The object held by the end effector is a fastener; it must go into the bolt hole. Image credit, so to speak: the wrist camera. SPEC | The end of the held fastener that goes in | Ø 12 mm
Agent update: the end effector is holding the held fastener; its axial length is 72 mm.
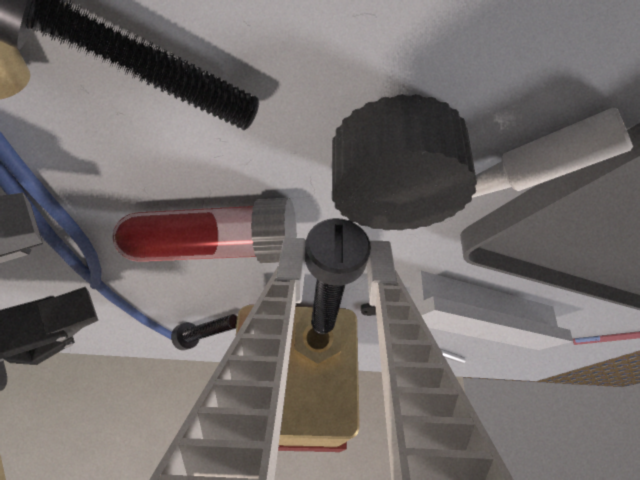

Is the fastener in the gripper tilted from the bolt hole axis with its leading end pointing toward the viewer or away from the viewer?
toward
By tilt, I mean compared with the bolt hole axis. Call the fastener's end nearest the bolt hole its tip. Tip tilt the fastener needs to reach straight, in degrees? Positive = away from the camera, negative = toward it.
+5°
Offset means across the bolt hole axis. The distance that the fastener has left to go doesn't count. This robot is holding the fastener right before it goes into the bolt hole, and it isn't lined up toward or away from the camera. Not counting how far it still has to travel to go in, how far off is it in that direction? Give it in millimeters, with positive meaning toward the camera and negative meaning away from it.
+4.3 mm
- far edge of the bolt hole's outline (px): x=320, y=325
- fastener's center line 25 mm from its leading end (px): x=327, y=300
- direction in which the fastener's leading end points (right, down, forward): [-0.07, 0.54, 0.84]
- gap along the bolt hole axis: 41.1 mm
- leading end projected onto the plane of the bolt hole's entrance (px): x=318, y=344
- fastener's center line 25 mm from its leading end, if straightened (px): x=327, y=305
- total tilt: 5°
